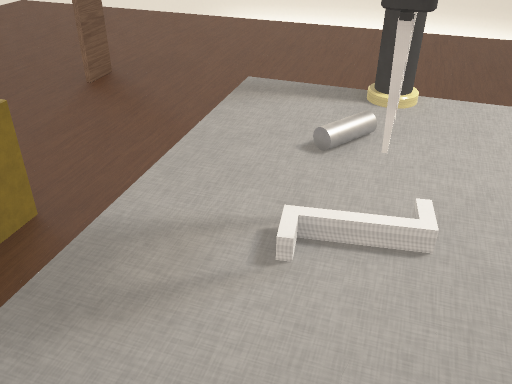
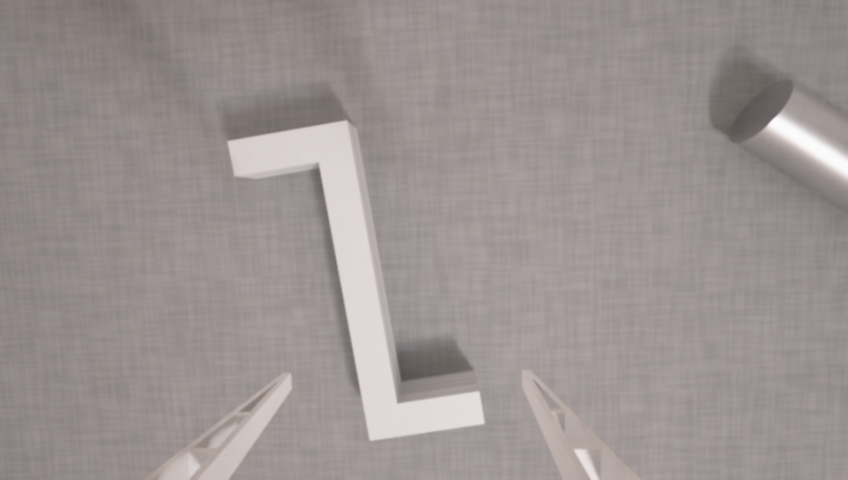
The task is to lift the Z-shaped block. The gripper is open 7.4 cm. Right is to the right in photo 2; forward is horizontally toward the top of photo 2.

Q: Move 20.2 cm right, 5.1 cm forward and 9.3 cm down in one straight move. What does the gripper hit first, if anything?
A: The solid steel rod
